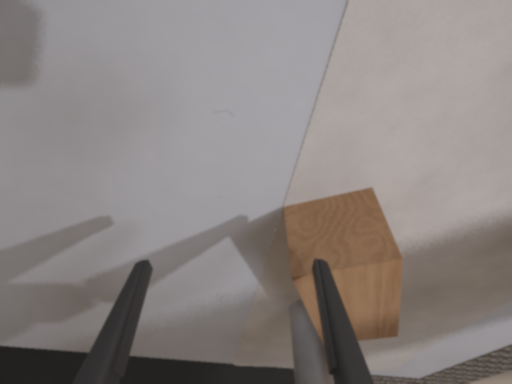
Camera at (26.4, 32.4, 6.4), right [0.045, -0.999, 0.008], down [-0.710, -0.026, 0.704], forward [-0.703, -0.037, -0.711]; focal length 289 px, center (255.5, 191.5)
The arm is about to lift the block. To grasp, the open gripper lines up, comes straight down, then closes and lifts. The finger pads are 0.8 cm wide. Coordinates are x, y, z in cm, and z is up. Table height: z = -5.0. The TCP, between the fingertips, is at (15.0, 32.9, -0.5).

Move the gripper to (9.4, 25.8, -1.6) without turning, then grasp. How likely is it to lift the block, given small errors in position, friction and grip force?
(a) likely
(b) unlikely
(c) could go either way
a

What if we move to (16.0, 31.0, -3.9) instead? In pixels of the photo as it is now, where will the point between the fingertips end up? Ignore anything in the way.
(274, 195)

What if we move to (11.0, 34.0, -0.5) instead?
(213, 302)
